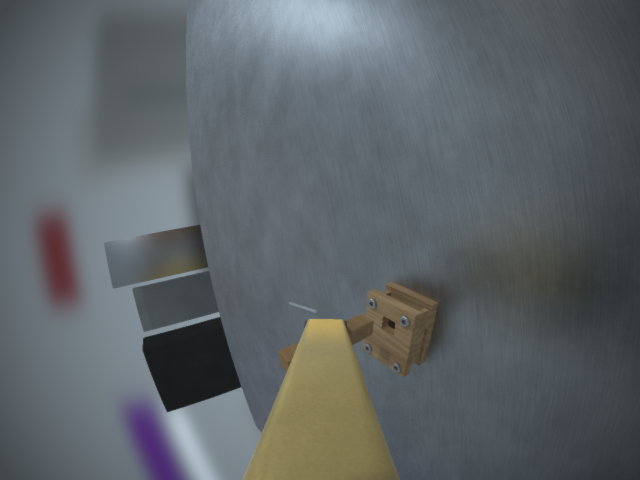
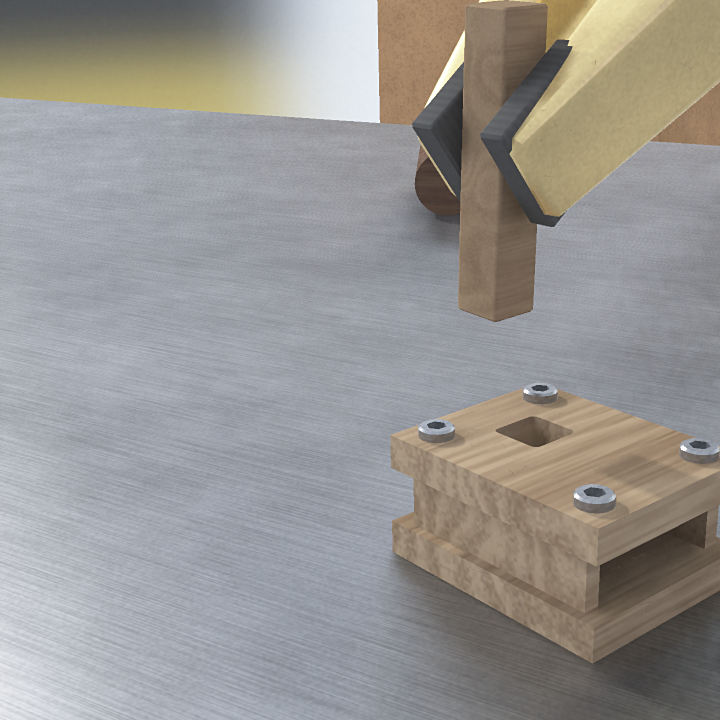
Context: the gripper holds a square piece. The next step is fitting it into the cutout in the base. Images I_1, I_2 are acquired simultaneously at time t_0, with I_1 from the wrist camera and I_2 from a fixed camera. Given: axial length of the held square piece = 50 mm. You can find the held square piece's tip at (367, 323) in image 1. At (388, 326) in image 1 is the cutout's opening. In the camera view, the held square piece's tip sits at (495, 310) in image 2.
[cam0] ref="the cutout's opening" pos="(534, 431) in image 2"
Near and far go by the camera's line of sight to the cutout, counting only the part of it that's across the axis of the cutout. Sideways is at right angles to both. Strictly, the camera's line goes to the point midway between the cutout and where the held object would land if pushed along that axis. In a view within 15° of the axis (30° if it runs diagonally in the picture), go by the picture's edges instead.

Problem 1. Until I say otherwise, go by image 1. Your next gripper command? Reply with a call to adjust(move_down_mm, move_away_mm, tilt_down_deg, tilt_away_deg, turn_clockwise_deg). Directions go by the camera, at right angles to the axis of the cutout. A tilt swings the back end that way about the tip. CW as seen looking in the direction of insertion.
adjust(6.6, 8.0, -1, -2, 0)

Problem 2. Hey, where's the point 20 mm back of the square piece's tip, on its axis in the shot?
(337, 338)

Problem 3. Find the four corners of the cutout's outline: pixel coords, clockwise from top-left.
(383, 315), (395, 322), (393, 336), (381, 329)

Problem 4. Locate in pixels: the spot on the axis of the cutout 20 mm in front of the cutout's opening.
(363, 339)

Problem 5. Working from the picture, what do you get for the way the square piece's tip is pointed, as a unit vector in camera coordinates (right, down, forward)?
[0.80, -0.21, 0.57]

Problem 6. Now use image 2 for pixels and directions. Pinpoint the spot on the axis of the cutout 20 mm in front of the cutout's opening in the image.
(537, 317)

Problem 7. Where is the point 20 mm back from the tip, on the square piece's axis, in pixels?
(499, 194)

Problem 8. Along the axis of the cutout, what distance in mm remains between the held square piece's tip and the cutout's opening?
18.8 mm

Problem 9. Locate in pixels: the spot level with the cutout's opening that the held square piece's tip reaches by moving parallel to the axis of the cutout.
(494, 412)

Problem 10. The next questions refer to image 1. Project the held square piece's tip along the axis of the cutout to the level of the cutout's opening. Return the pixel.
(391, 311)
